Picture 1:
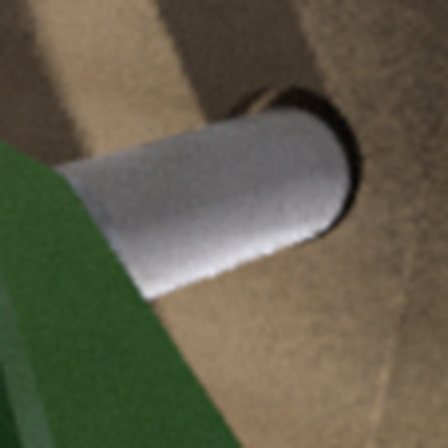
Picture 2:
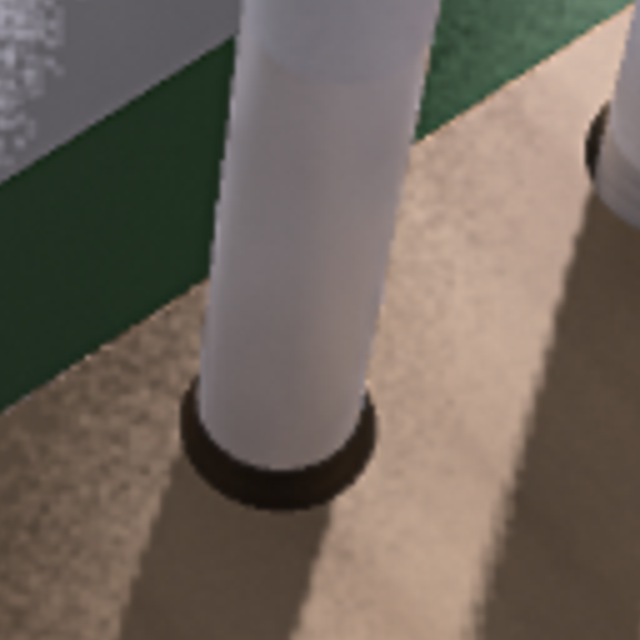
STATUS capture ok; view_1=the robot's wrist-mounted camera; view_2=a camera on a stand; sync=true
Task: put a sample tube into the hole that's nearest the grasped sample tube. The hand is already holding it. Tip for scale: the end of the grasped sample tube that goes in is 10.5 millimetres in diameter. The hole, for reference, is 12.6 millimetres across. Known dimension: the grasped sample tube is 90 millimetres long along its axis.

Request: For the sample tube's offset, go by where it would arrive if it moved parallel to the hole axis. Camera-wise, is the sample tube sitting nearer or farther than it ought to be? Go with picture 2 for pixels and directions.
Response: farther
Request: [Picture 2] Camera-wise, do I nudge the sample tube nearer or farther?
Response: nearer
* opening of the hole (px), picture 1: (286, 164)
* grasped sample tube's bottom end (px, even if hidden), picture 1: (288, 173)
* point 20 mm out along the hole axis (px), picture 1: (191, 195)
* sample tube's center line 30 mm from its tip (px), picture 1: (135, 223)
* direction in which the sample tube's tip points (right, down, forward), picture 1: [0.43, -0.13, 0.89]
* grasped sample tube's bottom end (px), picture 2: (277, 404)
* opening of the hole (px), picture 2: (278, 424)
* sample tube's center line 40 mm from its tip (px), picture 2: (332, 49)
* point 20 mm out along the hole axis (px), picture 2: (301, 260)
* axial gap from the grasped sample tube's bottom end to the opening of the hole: 1.3 mm
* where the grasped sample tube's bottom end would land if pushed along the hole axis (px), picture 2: (276, 414)
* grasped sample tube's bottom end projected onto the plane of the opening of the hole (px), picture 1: (293, 171)
